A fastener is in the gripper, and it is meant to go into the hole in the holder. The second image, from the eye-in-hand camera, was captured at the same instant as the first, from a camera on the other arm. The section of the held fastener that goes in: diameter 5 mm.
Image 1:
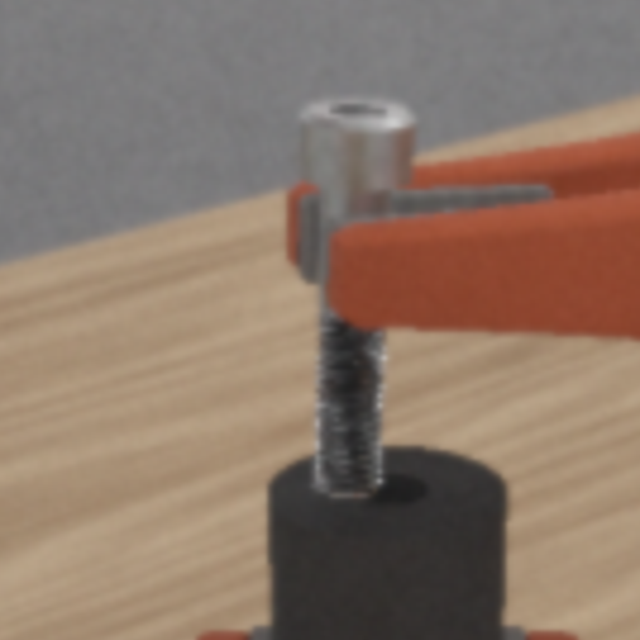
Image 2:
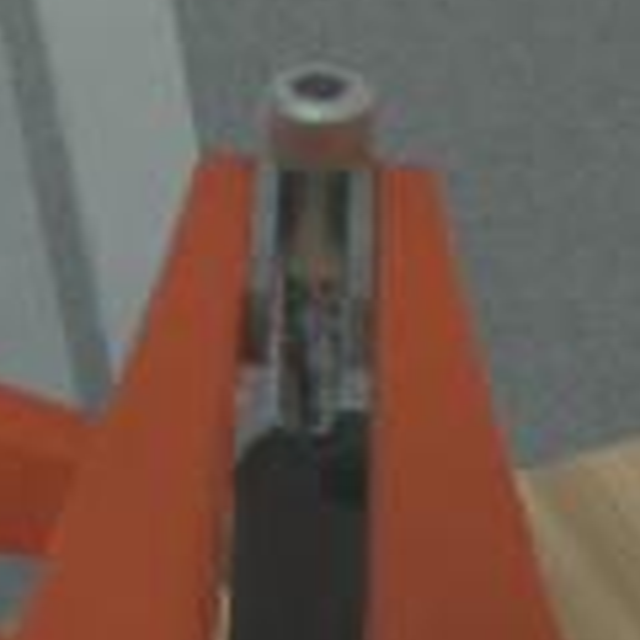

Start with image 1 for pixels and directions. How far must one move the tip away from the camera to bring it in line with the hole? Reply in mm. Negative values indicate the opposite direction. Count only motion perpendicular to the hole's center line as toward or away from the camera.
5.3
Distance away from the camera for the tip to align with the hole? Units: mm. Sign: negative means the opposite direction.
5.3
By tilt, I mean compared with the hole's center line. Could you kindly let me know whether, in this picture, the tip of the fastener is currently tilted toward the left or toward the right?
The tip is tilted toward the left.
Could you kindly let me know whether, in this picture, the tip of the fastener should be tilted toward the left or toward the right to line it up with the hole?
The tip should be tilted toward the right.
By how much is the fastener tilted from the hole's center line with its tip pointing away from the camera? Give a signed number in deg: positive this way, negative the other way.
-0.8
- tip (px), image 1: [347, 487]
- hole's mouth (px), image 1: [387, 489]
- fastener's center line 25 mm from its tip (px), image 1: [356, 148]
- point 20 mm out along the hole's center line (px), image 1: [387, 233]
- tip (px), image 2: [302, 416]
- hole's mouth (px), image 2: [357, 481]
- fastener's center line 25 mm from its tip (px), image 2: [317, 119]
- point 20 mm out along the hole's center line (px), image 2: [371, 240]
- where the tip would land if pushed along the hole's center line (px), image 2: [301, 444]
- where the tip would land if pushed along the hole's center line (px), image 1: [347, 517]
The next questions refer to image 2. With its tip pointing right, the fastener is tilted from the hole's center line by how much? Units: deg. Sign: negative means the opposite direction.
-0.3
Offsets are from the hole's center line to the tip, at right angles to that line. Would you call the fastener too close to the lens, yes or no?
No
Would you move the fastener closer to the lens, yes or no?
Yes
